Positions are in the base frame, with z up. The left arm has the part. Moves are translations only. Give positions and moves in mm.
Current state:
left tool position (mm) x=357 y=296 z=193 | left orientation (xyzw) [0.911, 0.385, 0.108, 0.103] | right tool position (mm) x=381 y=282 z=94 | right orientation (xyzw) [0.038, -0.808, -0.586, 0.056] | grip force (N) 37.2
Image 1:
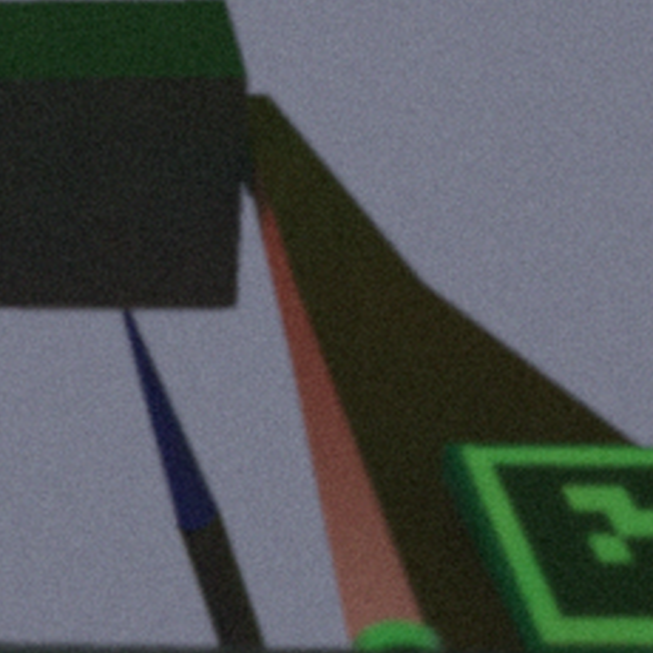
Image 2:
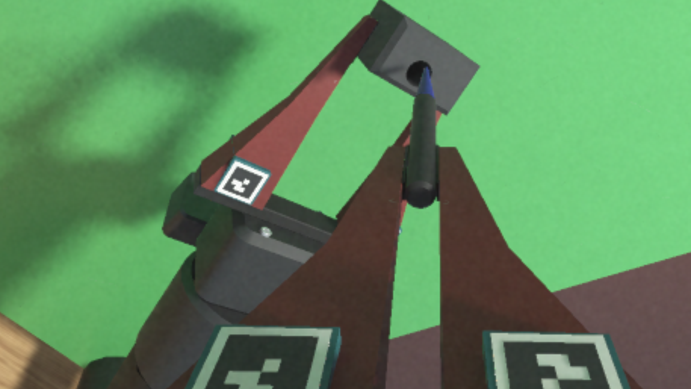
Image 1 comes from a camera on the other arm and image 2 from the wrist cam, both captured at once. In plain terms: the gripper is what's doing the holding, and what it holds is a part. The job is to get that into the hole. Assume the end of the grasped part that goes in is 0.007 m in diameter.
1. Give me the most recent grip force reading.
37.2 N

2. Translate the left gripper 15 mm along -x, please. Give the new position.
x=342 y=296 z=193
